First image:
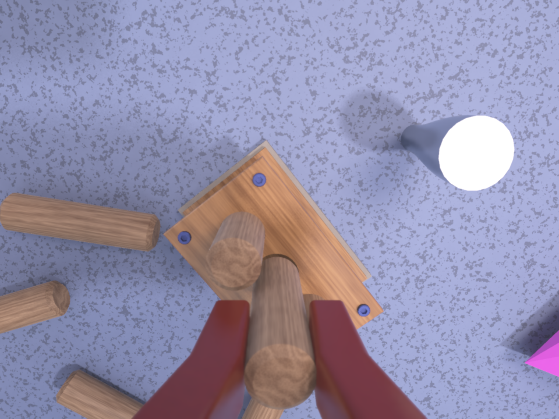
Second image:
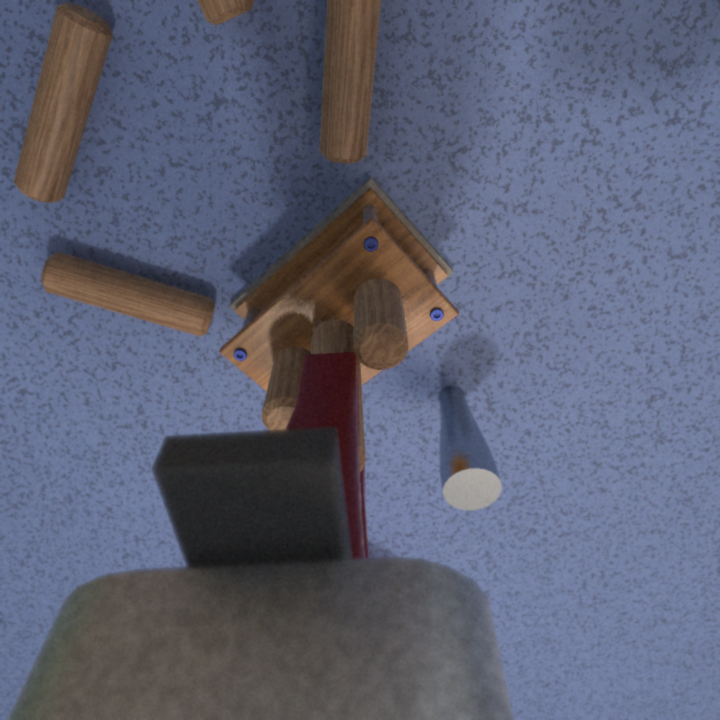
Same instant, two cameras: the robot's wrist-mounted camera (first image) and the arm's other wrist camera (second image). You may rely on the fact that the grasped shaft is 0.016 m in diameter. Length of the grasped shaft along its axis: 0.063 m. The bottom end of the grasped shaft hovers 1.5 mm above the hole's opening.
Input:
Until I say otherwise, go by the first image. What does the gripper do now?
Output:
It's lined up and straight, so push it straight in.
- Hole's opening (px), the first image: (276, 275)
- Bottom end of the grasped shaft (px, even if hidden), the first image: (276, 276)
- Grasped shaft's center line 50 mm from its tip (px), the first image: (279, 351)
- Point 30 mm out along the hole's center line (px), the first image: (275, 314)
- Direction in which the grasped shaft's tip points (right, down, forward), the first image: [-0.02, -0.21, 0.98]
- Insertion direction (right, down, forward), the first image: [0.00, -0.24, 0.97]
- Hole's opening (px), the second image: (335, 334)
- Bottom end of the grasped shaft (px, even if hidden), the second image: (335, 336)
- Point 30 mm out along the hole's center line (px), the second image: (332, 384)
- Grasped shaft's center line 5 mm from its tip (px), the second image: (335, 344)
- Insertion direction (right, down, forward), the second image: [0.00, -0.54, 0.84]
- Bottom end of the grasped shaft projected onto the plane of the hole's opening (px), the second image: (335, 334)
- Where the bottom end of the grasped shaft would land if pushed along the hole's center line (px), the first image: (276, 274)
